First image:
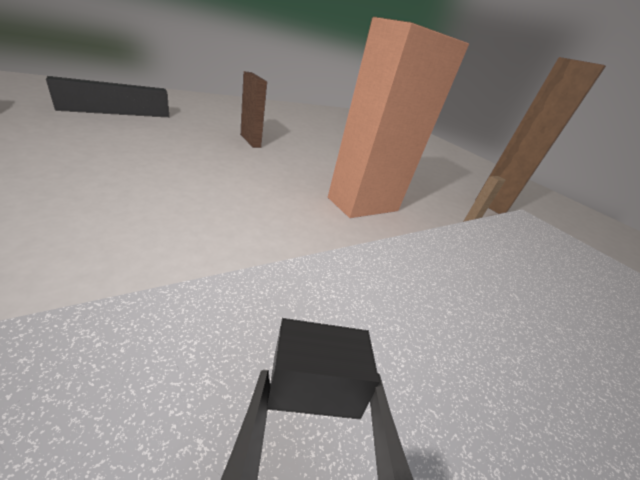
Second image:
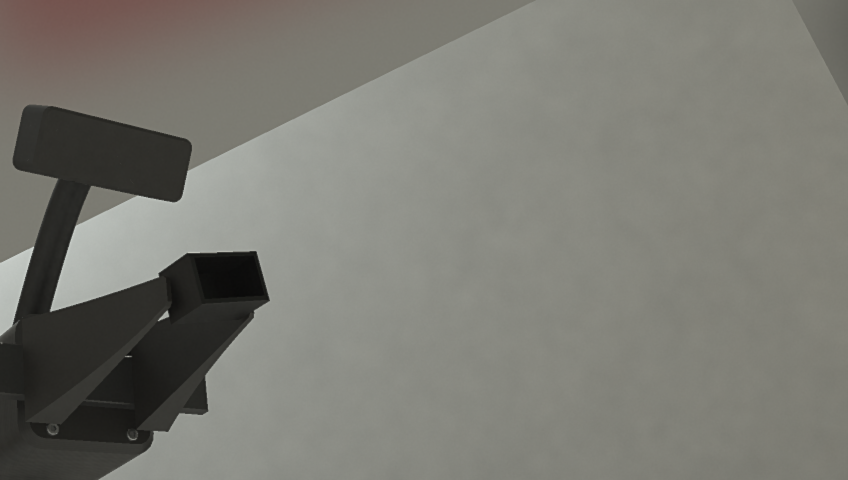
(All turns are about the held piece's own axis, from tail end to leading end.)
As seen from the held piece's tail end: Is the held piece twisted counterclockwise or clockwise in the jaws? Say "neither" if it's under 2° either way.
clockwise
